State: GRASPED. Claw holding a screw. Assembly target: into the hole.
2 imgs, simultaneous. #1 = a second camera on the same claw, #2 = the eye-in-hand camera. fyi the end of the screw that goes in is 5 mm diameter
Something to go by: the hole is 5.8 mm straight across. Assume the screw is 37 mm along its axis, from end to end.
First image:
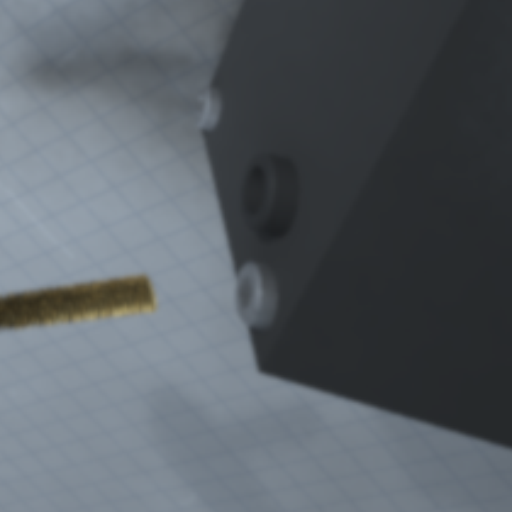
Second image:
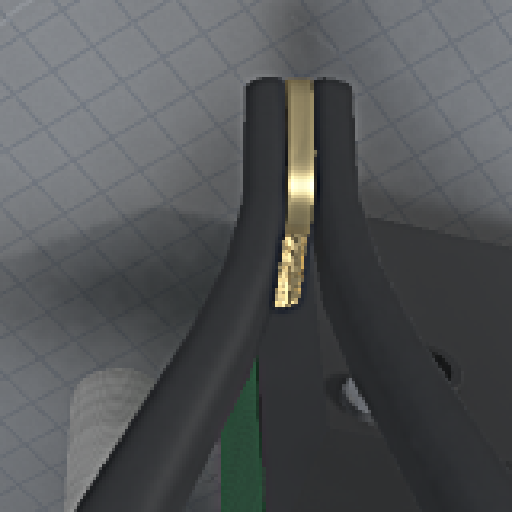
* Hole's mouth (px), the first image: x=254, y=189
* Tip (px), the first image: x=150, y=292
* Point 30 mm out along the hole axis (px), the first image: x=4, y=124
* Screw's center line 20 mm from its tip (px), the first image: x=6, y=312
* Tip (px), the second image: x=282, y=291
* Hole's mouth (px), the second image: x=432, y=366
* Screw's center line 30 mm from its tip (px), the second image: x=296, y=155
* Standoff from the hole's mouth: 0.55 cm
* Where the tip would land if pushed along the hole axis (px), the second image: x=270, y=321
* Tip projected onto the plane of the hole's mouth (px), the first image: x=191, y=304
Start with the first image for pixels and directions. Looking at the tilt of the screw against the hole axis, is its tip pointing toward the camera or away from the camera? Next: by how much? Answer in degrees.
Away, 3.2°
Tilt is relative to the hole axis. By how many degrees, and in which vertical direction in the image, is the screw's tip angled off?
22.1° up
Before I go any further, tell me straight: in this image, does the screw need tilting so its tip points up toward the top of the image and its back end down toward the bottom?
No
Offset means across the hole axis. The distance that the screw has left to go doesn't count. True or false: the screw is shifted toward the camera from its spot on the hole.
False
